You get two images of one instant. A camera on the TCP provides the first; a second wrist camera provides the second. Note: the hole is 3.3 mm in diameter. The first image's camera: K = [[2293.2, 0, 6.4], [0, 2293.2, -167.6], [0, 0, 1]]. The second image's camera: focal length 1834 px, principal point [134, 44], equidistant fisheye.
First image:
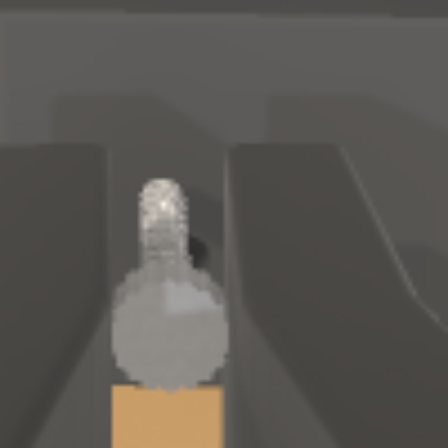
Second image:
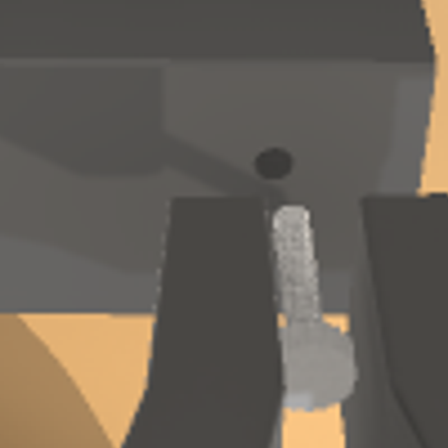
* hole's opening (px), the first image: [185, 257]
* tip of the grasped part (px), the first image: [162, 198]
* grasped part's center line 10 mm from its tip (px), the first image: [166, 267]
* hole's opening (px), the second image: [273, 164]
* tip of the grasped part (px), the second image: [291, 217]
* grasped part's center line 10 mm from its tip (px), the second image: [300, 298]
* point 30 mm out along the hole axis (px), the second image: [303, 430]
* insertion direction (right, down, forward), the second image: [-0.01, -0.56, 0.83]
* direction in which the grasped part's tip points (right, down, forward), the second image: [-0.01, -0.56, 0.83]
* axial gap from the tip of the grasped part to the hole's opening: 1.1 mm
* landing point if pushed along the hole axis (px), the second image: [290, 209]
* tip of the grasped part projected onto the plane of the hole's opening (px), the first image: [162, 191]
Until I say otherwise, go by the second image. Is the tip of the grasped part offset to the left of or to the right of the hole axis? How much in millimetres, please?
right, 0.9 mm
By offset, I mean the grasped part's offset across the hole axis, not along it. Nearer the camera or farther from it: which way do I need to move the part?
Nearer the camera.
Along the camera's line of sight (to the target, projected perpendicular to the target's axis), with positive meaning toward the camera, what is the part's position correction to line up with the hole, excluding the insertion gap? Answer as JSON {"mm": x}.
{"mm": 5.0}
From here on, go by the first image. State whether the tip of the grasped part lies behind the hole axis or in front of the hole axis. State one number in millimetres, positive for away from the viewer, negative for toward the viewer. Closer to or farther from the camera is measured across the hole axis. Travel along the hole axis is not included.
-4.9
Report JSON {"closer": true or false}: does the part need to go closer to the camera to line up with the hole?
{"closer": false}
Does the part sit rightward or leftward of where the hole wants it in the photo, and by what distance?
Leftward, 1.3 mm
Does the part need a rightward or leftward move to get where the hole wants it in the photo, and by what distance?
Rightward, 1.3 mm
